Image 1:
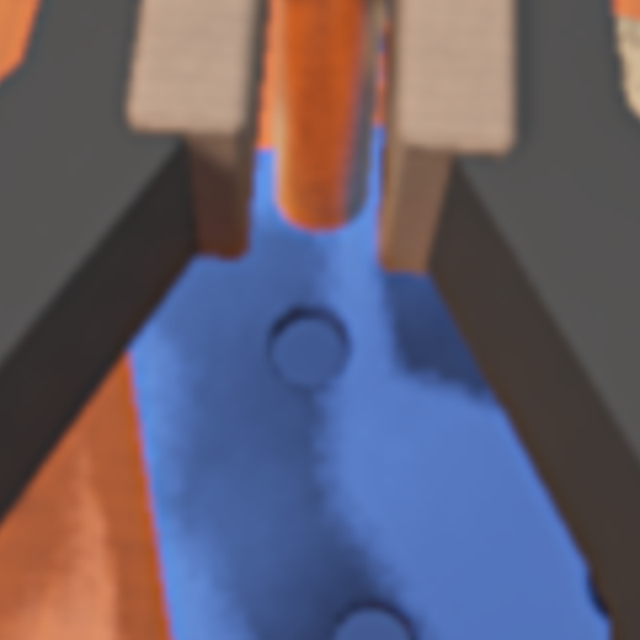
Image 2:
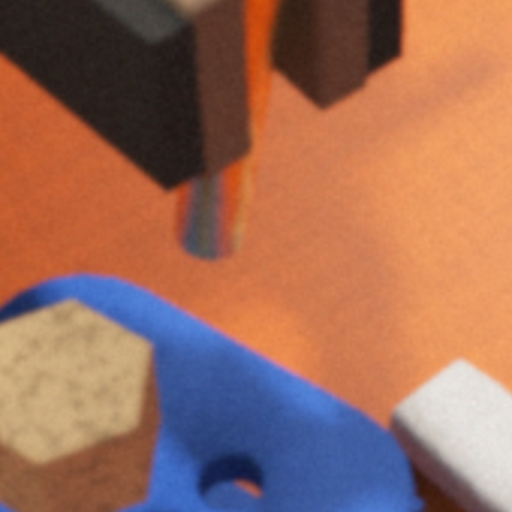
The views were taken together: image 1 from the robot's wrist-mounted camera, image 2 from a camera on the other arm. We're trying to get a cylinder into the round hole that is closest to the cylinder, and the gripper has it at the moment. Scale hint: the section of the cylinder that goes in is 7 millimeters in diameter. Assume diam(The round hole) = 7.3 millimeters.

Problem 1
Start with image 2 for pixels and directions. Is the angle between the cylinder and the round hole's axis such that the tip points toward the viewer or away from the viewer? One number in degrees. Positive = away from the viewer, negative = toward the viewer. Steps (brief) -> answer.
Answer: If it were straight, the cylinder would be seen about 41° from end-on
It's seen about 32° from end-on
Its back end leans 41 - 32 = 9° toward the viewer, so its tip points away from the viewer
=> 9

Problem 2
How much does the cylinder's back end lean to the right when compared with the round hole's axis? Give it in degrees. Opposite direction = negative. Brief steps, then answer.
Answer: Tip at (209, 234)
10 mm back along its center line: (217, 177)
If it were straight, that would be at (203, 164)
The difference has a component of 12.8 px to the right
At about 10.81 px/mm, that's 12.8 / 10.81 = 1.2 mm
Its back end leans asin(1.2 / 10) = 7° that way, so its tip points to the left
=> 7
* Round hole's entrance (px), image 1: (310, 345)
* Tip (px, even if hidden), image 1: (321, 193)
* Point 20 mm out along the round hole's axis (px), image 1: (314, 283)
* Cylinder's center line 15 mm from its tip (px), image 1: (328, 73)
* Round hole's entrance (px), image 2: (230, 481)
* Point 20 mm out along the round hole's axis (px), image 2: (221, 373)
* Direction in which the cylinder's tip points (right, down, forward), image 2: [-0.09, 0.54, 0.84]
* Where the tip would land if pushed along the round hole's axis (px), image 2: (230, 482)
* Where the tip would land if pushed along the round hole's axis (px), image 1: (310, 344)
